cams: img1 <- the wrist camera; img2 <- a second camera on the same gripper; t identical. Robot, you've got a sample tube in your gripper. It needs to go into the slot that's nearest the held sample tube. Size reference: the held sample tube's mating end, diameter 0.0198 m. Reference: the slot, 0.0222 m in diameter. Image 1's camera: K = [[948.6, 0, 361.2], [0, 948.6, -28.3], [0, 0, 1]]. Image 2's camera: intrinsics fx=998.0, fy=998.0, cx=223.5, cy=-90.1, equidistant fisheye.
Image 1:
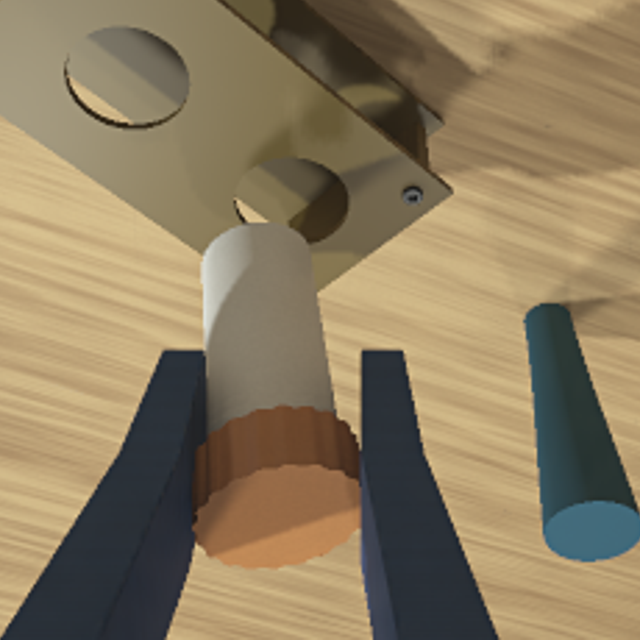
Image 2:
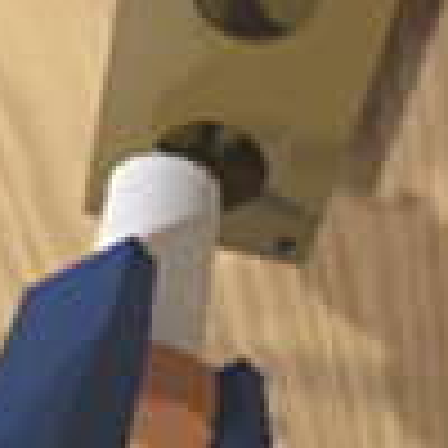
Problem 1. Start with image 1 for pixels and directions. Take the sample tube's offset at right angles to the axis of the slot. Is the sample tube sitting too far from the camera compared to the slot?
Yes
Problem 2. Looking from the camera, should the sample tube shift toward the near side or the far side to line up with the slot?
Near side
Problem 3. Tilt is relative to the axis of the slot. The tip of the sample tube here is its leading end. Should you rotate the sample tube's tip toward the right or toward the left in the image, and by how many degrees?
Toward the right, 9.9°
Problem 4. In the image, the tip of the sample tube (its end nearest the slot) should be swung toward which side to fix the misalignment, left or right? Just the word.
right
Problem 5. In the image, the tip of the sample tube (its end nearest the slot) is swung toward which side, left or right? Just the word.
left
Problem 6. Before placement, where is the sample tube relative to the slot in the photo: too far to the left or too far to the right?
It's too far to the left.
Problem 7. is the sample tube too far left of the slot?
yes
